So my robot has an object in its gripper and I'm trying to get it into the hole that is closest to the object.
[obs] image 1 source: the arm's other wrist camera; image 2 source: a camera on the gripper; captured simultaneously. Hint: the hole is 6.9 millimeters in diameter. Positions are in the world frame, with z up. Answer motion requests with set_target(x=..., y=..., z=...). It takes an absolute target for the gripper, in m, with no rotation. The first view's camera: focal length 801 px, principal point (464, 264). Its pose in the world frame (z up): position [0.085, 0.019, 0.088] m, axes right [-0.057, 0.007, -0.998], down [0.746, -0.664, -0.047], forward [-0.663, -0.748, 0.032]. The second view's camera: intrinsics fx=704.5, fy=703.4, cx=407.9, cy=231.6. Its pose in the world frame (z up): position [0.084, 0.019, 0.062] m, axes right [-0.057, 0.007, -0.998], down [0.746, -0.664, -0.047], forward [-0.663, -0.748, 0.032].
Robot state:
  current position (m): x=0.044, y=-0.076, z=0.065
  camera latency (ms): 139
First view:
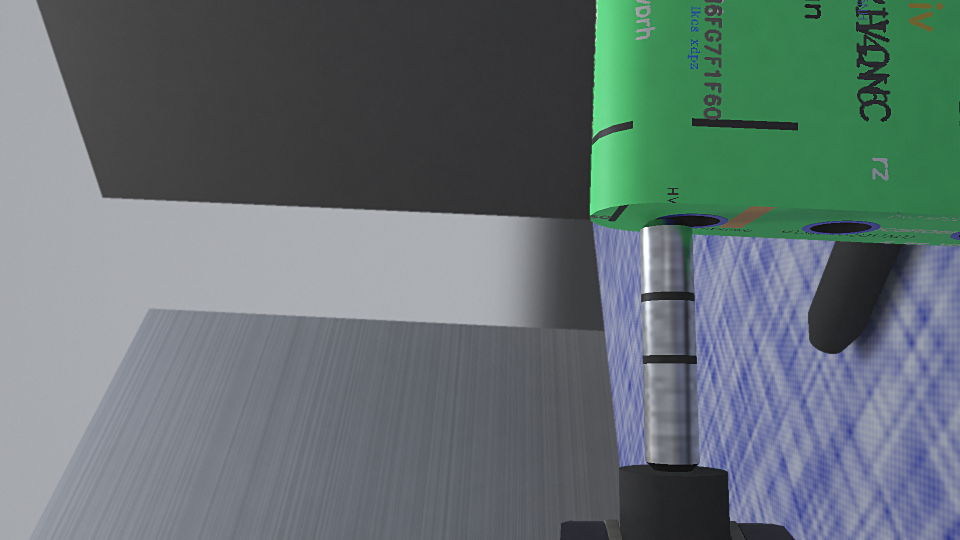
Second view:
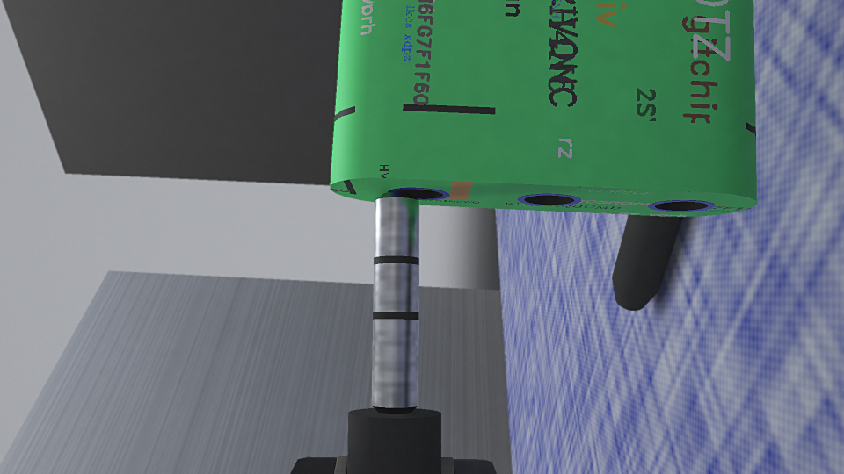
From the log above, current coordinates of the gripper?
x=0.044, y=-0.076, z=0.065

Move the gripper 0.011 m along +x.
set_target(x=0.055, y=-0.076, z=0.065)
